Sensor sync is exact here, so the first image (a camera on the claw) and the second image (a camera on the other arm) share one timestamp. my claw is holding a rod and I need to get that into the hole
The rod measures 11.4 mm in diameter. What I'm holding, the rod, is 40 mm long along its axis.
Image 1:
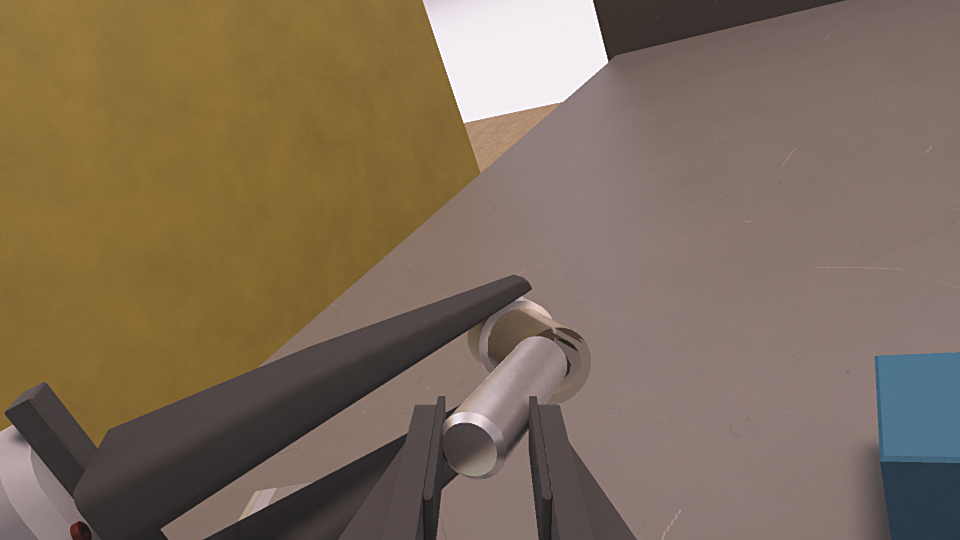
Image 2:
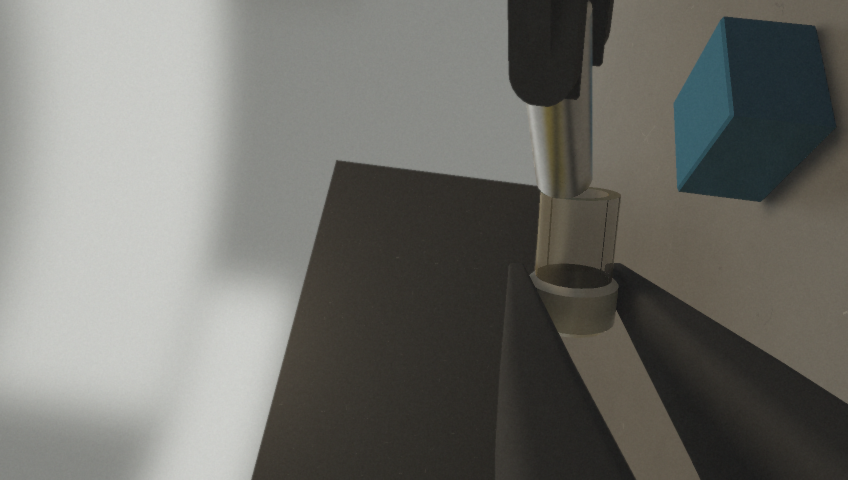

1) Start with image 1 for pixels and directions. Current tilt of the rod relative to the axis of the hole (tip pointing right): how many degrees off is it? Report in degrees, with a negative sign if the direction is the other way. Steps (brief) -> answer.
Tip at (541, 361)
30 mm back along its center line: (491, 422)
If it were straight, that would be at (614, 410)
The difference has a component of 106.2 px left
At about 5.51 px/mm, that's 106.2 / 5.51 = 19.3 mm
Its back end leans asin(19.3 / 30) = 40° that way, so its tip points right
Answer: 40
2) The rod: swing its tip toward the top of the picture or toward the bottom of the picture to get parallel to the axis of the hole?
Down
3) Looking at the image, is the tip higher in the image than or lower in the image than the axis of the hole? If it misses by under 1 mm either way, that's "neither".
Higher
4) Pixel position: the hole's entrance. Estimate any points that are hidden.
(555, 366)
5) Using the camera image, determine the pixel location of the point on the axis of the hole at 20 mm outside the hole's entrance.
(601, 396)
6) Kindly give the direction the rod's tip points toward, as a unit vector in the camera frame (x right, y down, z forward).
[0.35, -0.23, 0.91]
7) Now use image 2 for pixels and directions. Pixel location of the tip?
(564, 181)
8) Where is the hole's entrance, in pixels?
(580, 192)
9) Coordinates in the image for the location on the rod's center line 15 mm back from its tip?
(560, 128)
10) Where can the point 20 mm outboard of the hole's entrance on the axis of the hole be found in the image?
(588, 96)
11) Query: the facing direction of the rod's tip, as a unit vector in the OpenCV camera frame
[0.23, 0.56, 0.80]
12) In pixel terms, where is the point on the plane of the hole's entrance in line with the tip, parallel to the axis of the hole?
(563, 195)
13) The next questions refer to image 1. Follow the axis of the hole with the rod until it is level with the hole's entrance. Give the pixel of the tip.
(535, 357)
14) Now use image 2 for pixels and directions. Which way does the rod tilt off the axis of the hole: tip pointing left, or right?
Right
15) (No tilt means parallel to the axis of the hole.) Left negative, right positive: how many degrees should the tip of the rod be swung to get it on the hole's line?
-5°
